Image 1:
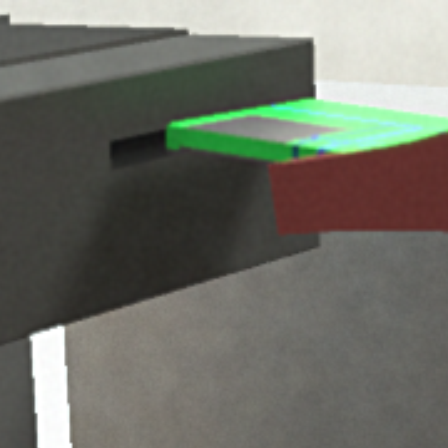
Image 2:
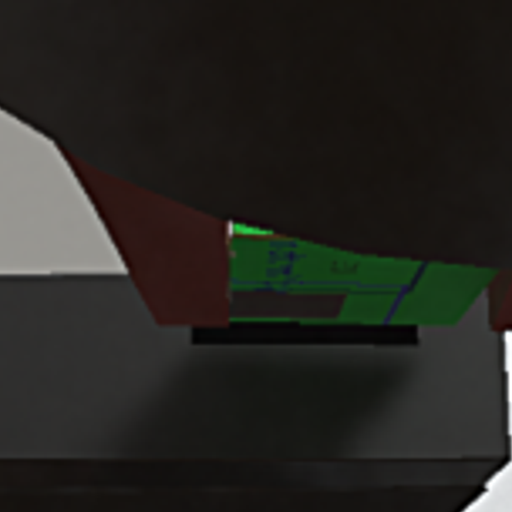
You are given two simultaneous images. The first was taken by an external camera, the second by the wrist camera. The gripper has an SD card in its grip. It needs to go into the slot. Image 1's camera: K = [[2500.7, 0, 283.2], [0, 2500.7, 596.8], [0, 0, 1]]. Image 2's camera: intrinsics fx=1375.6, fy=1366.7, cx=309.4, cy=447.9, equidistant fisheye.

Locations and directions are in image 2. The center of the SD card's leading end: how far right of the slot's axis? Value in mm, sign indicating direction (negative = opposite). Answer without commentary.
3
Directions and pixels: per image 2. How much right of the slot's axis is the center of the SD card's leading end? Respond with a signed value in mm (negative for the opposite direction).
3
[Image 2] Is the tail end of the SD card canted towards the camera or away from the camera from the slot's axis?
towards
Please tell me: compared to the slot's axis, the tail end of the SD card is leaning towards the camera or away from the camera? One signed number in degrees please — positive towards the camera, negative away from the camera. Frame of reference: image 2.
4
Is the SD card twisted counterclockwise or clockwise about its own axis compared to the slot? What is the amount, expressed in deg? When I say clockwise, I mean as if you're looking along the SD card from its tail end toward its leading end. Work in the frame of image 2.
1° clockwise
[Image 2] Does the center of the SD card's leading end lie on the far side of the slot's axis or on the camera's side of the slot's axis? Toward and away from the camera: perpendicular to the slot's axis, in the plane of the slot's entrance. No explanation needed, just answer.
far side
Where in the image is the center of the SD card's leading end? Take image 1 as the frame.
(241, 122)
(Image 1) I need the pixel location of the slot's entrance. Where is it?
(189, 137)
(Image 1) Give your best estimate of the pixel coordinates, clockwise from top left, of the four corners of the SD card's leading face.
(165, 124), (313, 98), (312, 120), (165, 147)
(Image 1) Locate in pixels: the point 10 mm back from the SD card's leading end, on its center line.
(330, 135)
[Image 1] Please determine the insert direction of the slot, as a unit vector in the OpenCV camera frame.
[-0.83, -0.15, 0.54]
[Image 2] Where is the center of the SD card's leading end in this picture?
(342, 314)
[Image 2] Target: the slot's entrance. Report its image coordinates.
(305, 333)
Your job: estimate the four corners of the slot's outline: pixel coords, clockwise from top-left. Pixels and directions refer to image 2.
(191, 321), (417, 322), (418, 345), (190, 345)
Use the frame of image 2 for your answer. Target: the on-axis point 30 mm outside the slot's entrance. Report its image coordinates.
(330, 235)
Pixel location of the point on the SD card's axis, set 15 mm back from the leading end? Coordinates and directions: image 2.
(356, 278)
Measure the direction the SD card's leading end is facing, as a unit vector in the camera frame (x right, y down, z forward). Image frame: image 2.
[-0.07, 0.13, 0.99]
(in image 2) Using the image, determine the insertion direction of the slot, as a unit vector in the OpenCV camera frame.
[-0.08, 0.21, 0.98]
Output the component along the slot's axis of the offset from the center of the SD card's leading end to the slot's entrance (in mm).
3
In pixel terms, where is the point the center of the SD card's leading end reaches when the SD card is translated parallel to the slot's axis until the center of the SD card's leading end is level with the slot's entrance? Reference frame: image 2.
(339, 323)
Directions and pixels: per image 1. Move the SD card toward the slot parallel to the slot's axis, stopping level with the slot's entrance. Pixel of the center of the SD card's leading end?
(211, 120)
